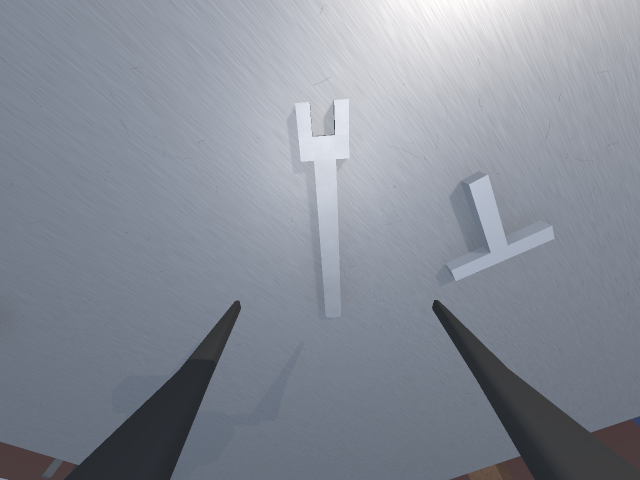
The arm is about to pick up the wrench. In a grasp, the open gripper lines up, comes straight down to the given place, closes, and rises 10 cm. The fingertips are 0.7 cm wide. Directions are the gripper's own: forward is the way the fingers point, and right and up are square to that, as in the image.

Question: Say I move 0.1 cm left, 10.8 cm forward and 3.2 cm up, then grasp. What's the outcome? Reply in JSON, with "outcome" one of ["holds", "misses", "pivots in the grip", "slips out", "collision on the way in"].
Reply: {"outcome": "holds"}
